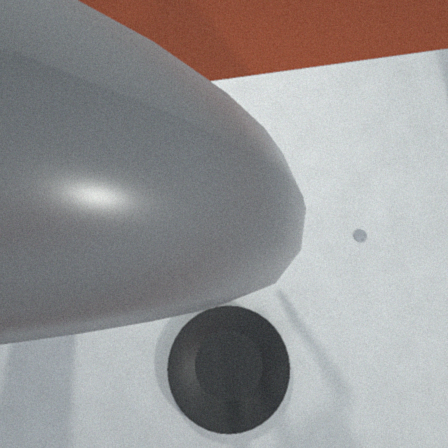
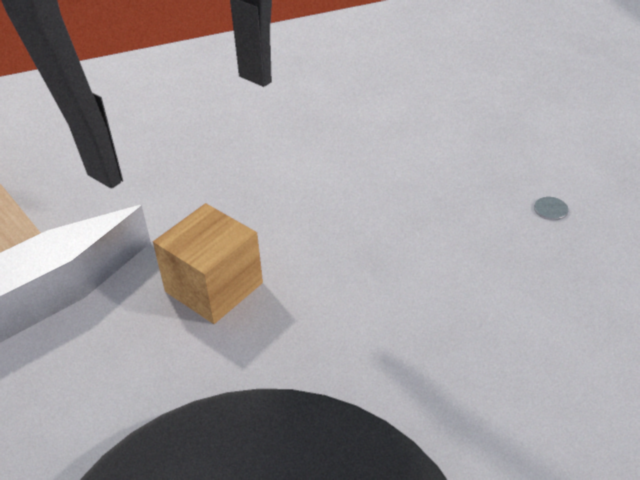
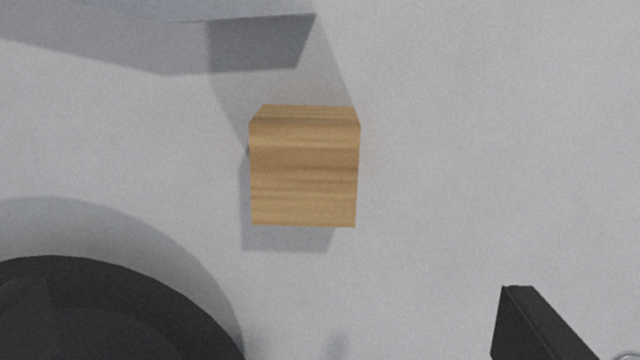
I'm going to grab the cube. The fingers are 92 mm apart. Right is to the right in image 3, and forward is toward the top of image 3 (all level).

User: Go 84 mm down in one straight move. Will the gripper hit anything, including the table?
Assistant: No
